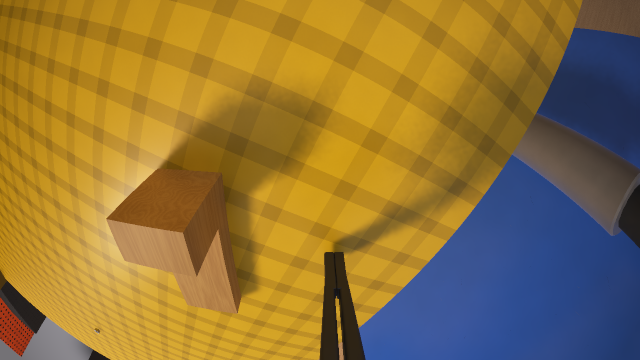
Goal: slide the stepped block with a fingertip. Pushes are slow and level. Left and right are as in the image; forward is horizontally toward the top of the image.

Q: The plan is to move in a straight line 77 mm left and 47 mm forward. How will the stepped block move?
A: It slides, and turns counterclockwise by about 25° (seen from above).

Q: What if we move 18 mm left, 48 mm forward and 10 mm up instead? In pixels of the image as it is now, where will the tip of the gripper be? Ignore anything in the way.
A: [301, 202]
